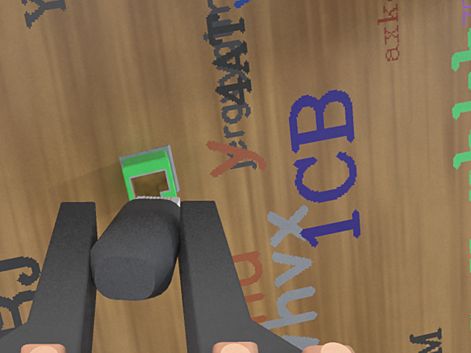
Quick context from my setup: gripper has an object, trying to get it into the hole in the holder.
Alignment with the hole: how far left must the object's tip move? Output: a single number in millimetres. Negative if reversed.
+2
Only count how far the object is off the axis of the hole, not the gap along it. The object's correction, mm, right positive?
-2 mm
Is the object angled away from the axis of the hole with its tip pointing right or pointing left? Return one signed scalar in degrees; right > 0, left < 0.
+9
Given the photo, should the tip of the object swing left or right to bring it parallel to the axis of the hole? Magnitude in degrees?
9° left
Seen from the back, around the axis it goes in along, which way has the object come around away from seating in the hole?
Clockwise
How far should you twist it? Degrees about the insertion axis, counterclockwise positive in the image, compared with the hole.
+13
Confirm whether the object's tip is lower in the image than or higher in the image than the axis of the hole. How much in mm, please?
0 mm
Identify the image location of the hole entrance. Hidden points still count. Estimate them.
(149, 184)
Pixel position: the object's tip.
(159, 208)
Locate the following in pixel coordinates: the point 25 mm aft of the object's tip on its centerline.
(146, 233)
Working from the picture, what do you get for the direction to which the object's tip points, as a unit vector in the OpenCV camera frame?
[0.15, -0.28, 0.95]
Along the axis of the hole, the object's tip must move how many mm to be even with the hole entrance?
Can't tell exactly from nearly end-on: roughly 23 to 43 mm. A look from the side would settle it.
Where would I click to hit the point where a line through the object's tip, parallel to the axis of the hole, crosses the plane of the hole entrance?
(154, 182)
